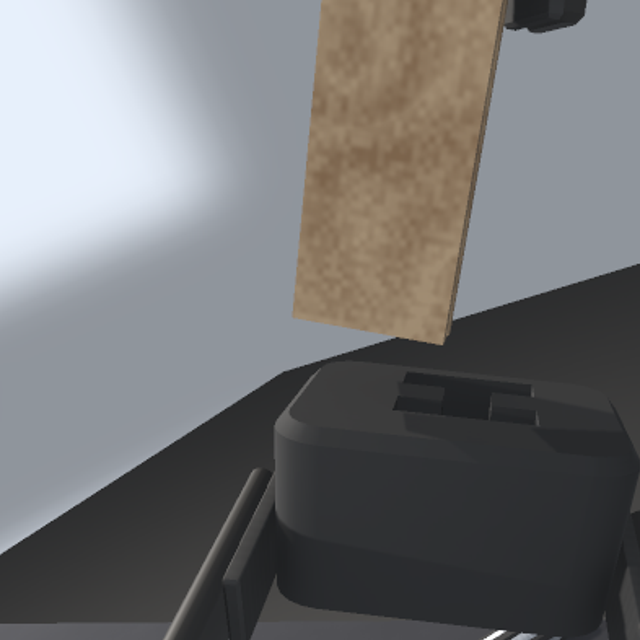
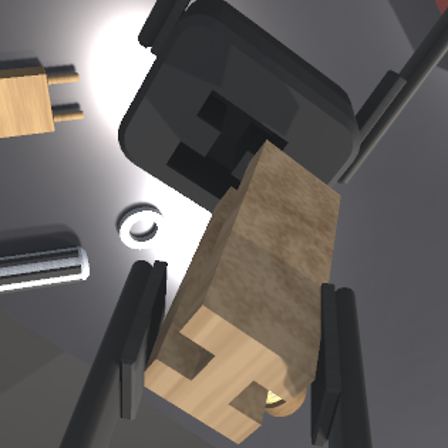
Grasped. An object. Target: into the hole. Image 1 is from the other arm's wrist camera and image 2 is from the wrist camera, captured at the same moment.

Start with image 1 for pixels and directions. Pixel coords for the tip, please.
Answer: x=377, y=325
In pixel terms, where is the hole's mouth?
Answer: x=467, y=396
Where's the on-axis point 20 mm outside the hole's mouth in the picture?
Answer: x=484, y=255
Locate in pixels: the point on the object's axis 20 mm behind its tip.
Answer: x=398, y=173
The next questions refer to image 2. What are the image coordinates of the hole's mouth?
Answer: x=226, y=153
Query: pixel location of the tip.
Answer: x=276, y=201
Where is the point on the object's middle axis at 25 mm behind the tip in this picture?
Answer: x=258, y=258
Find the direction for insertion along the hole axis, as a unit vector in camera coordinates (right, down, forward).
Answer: [0.08, -0.59, 0.80]
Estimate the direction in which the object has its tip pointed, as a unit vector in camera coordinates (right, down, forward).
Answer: [0.20, -0.63, 0.75]
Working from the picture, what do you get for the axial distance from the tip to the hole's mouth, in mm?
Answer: 9.2
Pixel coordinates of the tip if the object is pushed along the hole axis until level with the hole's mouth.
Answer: x=276, y=185
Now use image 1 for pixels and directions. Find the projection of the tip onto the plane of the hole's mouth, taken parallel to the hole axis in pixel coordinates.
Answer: x=374, y=387
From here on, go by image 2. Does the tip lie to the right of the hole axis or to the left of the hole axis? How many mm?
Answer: 12.8 mm right
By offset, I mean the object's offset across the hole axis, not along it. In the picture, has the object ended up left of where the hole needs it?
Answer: No
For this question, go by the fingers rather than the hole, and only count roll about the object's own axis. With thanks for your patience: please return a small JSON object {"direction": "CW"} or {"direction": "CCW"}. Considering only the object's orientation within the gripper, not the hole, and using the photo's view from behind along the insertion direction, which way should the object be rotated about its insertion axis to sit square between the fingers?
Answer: {"direction": "CCW"}
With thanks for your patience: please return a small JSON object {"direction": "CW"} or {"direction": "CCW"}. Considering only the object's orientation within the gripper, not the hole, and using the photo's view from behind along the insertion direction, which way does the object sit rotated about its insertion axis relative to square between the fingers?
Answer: {"direction": "CW"}
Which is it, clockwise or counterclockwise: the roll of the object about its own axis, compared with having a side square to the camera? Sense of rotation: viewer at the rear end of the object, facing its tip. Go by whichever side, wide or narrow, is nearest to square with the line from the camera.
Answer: clockwise
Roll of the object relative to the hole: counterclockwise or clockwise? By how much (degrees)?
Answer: 1° clockwise
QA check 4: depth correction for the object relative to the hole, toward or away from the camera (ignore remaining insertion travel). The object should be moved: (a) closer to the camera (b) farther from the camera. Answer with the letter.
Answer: a
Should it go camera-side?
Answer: Yes.
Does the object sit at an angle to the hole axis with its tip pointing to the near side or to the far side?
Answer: near side
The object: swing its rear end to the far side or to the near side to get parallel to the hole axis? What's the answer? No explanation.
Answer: near side
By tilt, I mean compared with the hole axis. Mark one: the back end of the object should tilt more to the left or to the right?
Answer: right
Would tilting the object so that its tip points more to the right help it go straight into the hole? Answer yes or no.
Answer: no
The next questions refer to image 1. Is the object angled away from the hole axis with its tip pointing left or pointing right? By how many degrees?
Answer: 4° left
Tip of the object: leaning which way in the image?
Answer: Left
